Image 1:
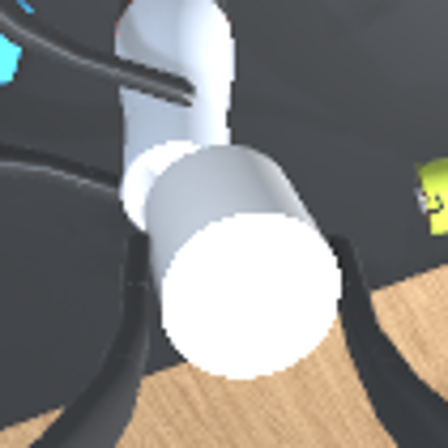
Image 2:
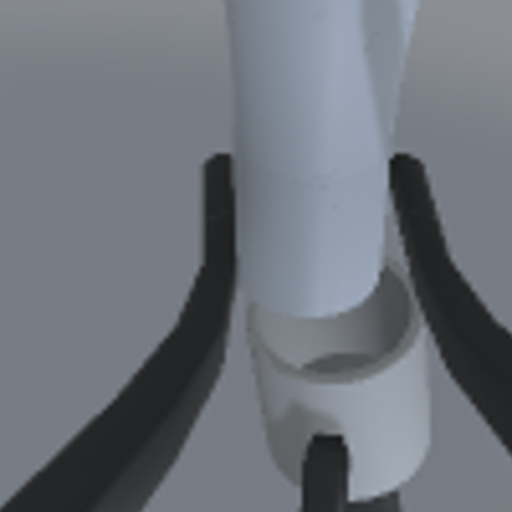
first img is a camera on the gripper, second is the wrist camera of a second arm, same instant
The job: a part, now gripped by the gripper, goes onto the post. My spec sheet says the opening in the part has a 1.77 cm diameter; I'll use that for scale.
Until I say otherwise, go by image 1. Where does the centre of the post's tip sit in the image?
[178, 194]

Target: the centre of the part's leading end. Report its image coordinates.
[219, 216]

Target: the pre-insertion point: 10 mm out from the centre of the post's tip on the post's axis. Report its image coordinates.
[179, 232]

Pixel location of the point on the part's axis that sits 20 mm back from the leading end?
[249, 290]

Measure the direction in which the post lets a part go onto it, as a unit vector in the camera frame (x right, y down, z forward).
[-0.03, -0.40, 0.92]

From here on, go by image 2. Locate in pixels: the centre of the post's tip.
[305, 266]

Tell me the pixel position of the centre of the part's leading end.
[333, 309]

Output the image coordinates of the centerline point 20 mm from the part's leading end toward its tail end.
[347, 419]

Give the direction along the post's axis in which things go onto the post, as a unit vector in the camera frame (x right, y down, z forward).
[0.02, -0.86, -0.50]

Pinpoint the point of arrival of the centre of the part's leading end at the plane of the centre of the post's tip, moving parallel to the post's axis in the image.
[338, 239]

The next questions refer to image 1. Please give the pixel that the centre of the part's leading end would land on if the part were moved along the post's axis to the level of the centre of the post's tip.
[215, 178]

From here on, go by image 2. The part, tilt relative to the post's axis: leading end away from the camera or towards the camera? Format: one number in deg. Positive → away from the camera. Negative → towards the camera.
-5

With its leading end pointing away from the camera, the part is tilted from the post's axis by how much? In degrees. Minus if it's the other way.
-5

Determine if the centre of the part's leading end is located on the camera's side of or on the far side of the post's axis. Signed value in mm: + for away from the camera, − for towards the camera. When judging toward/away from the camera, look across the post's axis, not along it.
4.6

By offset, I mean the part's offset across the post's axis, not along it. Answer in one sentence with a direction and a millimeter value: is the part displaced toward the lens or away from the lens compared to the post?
It is displaced 4.6 mm away from the lens.

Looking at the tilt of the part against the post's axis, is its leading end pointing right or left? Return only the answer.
Left

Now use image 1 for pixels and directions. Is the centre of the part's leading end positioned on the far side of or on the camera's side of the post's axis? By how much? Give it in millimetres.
Camera's side, 2.2 mm

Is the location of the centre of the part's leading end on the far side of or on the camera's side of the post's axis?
Camera's side
